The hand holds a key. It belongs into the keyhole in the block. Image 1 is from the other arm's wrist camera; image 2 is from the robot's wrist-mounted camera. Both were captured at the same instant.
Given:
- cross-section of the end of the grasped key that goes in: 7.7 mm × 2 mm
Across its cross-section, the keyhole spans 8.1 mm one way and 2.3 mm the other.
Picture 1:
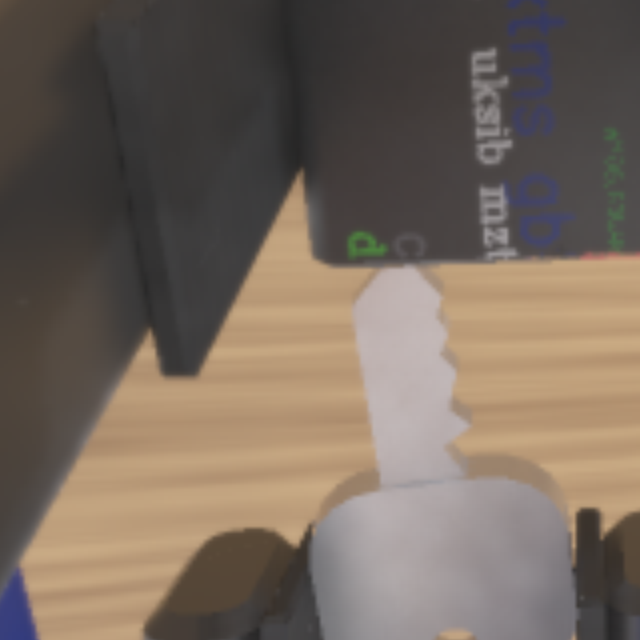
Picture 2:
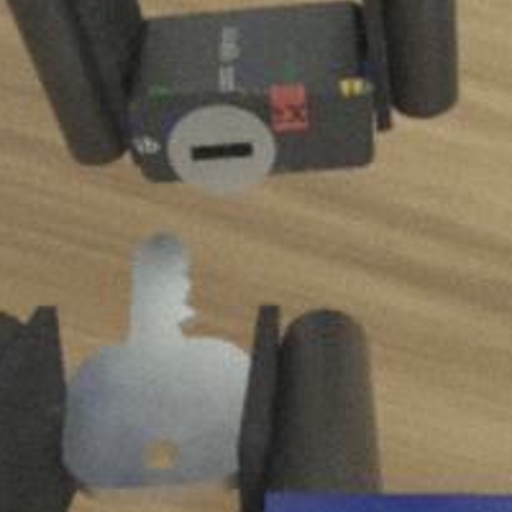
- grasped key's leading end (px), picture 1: [398, 260]
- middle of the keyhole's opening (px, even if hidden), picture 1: [487, 207]
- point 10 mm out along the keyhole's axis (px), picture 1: [495, 327]
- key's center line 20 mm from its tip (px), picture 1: [431, 474]
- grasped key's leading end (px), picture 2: [165, 239]
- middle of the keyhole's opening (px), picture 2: [221, 151]
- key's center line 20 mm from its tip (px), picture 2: [163, 350]
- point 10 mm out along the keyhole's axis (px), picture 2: [219, 199]
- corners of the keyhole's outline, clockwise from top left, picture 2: [189, 146], [252, 141], [253, 156], [192, 161]
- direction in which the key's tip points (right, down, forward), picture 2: [-0.06, -0.74, 0.67]
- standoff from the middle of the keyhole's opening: 8 mm
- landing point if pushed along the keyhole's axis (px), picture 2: [169, 198]
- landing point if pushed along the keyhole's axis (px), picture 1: [389, 164]
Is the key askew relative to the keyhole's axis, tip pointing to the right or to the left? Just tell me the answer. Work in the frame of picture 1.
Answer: left
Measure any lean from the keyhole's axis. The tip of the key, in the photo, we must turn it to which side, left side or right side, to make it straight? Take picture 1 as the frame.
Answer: right
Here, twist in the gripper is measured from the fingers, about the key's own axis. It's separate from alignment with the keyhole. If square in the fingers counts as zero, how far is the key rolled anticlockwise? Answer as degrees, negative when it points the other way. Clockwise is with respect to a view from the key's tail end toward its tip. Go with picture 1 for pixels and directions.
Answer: 0
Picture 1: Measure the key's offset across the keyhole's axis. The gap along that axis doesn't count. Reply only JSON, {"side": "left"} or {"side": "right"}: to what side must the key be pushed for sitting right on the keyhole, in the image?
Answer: {"side": "right"}
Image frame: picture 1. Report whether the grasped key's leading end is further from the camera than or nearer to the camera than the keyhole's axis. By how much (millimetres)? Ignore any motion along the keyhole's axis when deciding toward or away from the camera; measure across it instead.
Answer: 8 mm further
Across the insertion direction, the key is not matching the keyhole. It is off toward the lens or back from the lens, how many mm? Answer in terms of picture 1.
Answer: Back from the lens, 8 mm.
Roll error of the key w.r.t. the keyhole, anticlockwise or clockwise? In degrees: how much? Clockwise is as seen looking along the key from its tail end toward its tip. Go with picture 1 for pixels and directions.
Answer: 3° clockwise
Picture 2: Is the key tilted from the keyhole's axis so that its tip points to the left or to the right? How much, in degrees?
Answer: 3° left
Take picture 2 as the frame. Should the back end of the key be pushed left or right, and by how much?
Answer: Left, 3°
